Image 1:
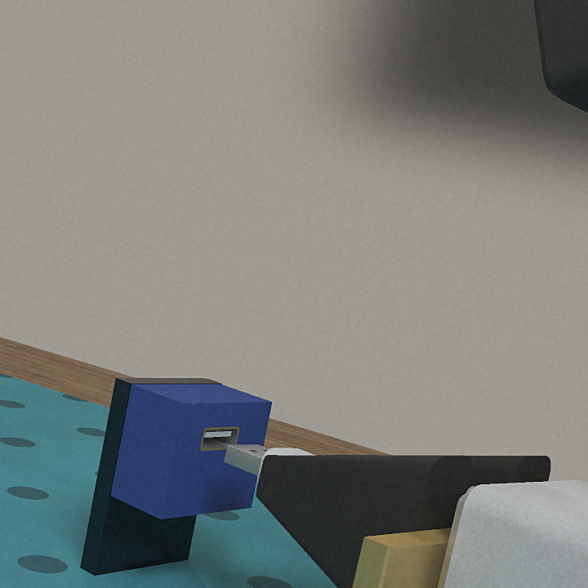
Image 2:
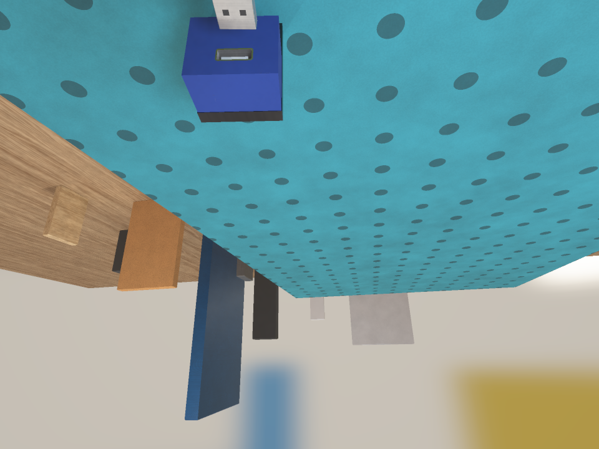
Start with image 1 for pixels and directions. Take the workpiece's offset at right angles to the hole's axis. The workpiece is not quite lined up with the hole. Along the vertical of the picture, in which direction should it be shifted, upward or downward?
Upward
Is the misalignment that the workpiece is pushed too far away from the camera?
No
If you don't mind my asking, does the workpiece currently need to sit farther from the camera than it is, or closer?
farther
